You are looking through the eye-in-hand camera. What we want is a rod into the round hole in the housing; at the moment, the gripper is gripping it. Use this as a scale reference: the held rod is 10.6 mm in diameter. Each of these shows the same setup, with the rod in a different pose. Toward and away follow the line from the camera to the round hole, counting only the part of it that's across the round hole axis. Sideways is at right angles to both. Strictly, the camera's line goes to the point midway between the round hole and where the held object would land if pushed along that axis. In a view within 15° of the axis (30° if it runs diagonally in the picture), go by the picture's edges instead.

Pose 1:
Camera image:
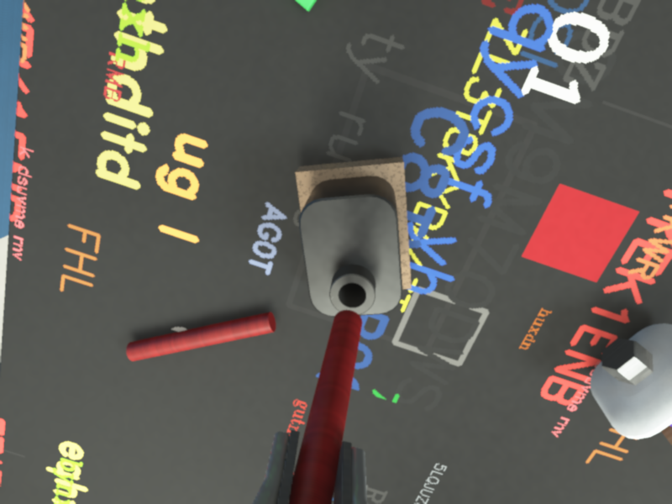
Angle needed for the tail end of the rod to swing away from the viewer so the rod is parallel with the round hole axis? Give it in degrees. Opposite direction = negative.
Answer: -7
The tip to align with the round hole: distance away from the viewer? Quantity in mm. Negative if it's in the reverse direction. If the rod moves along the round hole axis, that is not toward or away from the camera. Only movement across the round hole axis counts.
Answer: -4.6
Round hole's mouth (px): [352, 295]
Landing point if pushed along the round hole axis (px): [349, 305]

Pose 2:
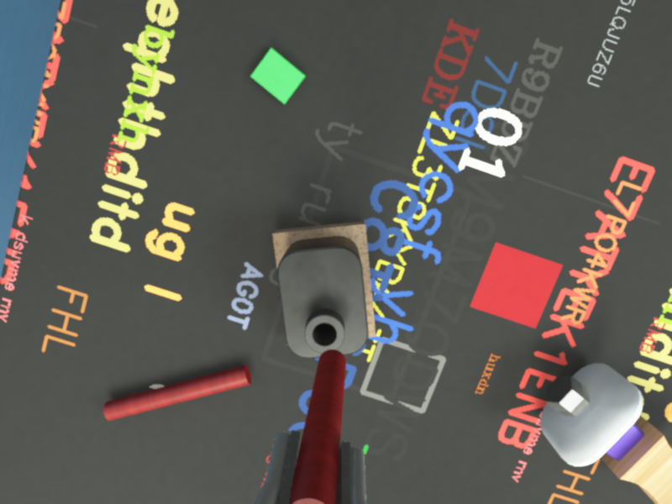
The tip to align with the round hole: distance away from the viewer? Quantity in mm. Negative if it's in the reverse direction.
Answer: -0.1
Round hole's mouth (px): [324, 334]
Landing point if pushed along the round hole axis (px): [333, 335]

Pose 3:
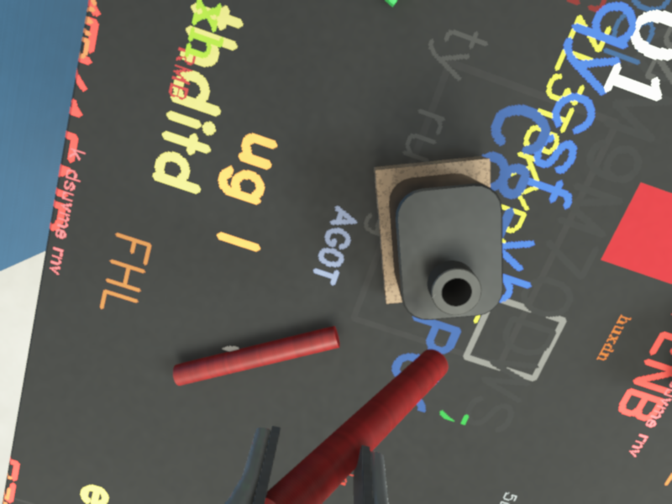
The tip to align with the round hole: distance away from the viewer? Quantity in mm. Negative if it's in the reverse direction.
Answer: -17.6
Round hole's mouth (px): [456, 292]
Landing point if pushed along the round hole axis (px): [430, 351]

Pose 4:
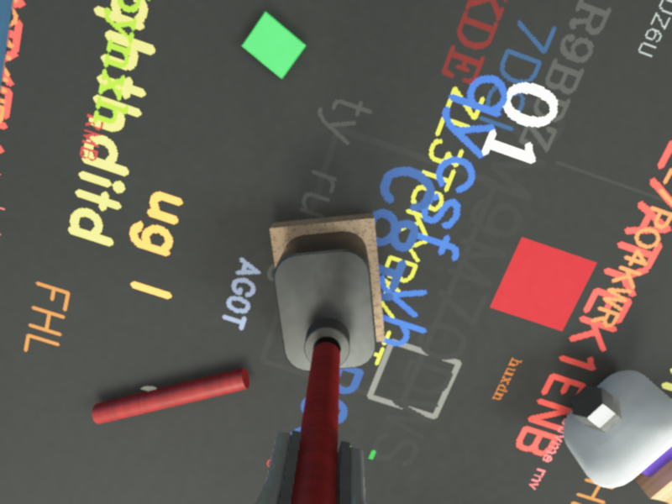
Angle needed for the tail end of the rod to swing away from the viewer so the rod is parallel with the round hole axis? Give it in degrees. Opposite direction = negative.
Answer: 2
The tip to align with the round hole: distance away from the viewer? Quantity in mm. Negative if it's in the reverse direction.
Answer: 0.0
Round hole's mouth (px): [326, 349]
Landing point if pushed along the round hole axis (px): [326, 349]

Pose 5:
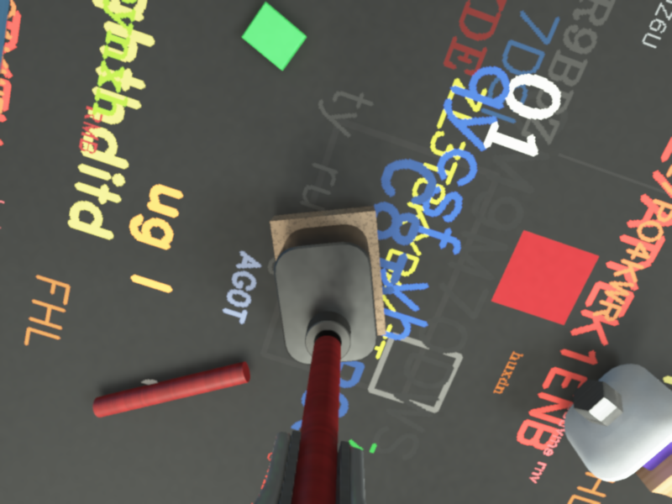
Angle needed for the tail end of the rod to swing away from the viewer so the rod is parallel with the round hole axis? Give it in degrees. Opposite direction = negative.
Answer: 0
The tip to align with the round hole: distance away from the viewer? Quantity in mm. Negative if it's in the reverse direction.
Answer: 0.0
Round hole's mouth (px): [327, 342]
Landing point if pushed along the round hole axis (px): [327, 342]

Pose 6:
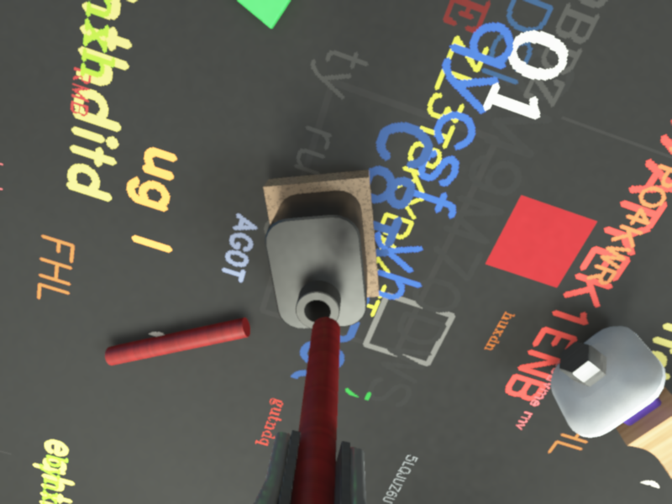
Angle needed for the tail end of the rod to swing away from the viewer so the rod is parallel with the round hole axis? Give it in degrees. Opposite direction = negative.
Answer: 1
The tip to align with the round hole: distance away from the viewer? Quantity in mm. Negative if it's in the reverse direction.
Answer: 2.5
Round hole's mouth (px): [317, 311]
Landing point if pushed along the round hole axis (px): [329, 308]

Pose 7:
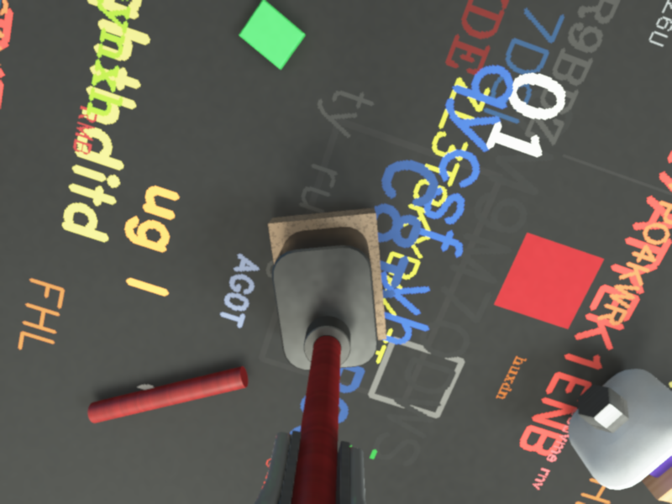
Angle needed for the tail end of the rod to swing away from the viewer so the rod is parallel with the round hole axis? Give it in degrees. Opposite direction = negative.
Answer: 0
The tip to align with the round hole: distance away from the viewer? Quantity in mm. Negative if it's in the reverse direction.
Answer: 0.0
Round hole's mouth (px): [327, 348]
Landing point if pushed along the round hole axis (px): [327, 348]

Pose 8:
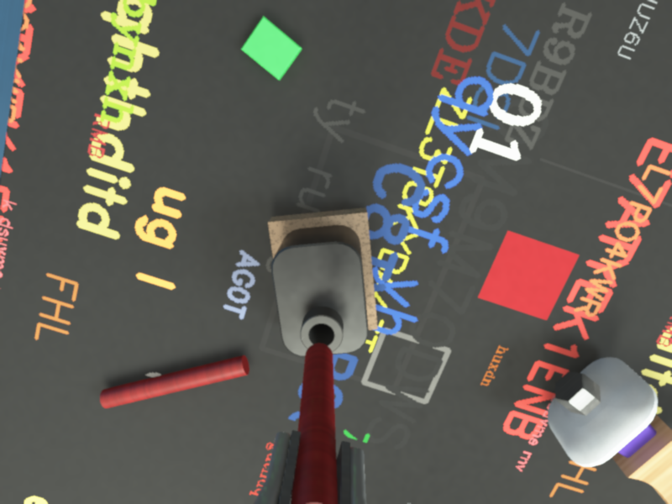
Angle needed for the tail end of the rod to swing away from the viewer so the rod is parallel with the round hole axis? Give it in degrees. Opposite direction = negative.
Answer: 4
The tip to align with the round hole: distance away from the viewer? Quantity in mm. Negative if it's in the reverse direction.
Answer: 0.1
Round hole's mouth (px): [321, 335]
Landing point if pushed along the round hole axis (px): [321, 335]
